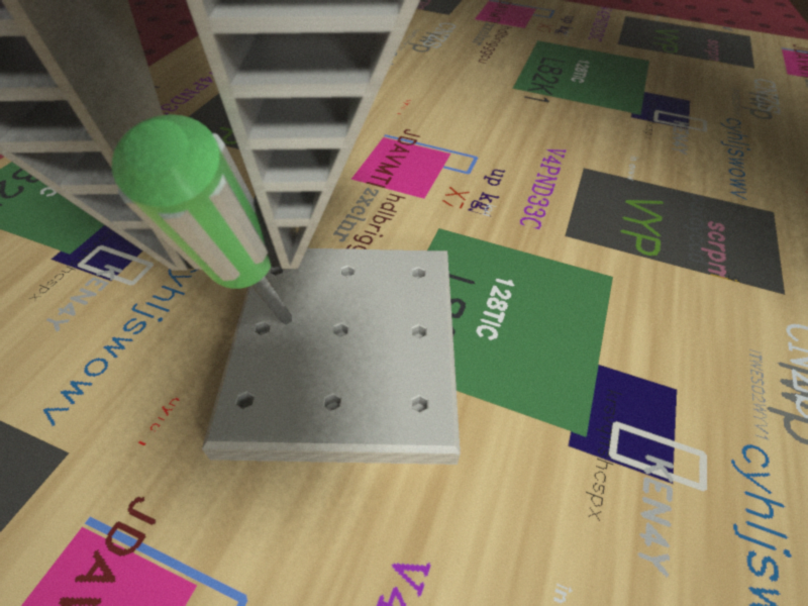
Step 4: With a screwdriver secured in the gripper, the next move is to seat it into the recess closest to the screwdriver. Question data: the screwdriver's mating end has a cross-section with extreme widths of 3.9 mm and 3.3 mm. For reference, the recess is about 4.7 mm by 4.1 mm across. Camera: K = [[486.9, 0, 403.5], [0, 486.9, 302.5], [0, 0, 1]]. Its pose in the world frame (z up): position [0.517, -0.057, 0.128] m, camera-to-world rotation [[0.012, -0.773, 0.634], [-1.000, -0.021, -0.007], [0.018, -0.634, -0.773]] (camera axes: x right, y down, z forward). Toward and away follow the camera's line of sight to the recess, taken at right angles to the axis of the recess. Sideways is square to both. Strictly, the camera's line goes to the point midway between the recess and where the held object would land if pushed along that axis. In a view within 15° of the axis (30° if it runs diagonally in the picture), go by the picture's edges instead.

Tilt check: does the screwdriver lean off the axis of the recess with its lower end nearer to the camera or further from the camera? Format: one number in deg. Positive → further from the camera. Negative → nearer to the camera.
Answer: 22
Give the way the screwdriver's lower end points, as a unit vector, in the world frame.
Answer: [0.39, 0.03, -0.92]
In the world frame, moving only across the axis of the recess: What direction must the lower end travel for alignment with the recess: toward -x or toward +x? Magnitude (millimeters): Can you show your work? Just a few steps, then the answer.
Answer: Move to the right ≈ -7.5 mm, along [0.40, -0.92, 0.00]
Move further from the camera ≈ 0.0 mm, along [0.92, 0.40, 0.00]
x: -7.5 × 0.4 + 0.0 × 0.92 = -3.0 mm
=> 3.0 mm -x
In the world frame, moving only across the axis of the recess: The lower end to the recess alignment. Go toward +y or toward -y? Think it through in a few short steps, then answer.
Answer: Move to the right ≈ -7.5 mm, along [0.40, -0.92, 0.00]
Move further from the camera ≈ 0.0 mm, along [0.92, 0.40, 0.00]
y: -7.5 × -0.92 + 0.0 × 0.4 = 6.9 mm
=> +y
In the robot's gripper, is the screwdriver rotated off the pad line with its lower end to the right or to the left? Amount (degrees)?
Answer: 3° left
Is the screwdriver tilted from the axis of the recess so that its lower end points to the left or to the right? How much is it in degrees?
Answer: 7° right
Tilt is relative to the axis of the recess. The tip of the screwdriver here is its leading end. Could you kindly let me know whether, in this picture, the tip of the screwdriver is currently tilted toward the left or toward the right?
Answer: The tip is tilted toward the right.
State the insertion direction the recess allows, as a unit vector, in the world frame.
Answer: [0.00, 0.00, -1.00]
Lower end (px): (286, 318)
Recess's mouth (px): (262, 327)
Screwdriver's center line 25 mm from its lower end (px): (268, 294)
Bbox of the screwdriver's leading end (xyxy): [280, 313, 292, 324]
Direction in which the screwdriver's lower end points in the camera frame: [-0.05, 0.28, 0.96]
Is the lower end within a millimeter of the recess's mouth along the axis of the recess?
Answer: Yes
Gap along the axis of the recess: 0.8 mm
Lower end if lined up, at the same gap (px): (261, 326)
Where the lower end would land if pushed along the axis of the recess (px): (286, 320)
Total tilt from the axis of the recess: 23°
